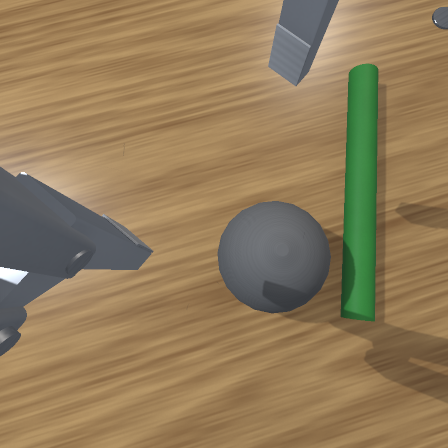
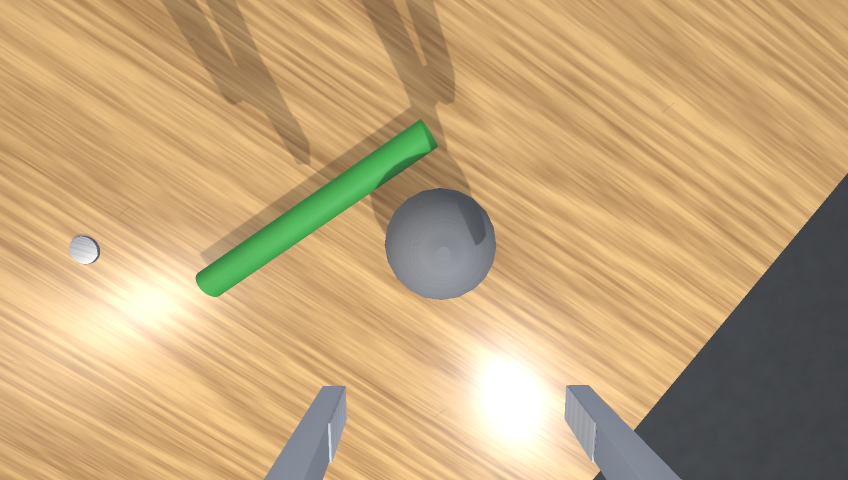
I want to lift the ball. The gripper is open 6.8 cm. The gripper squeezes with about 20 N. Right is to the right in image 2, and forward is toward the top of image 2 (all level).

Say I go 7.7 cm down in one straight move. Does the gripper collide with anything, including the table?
No.
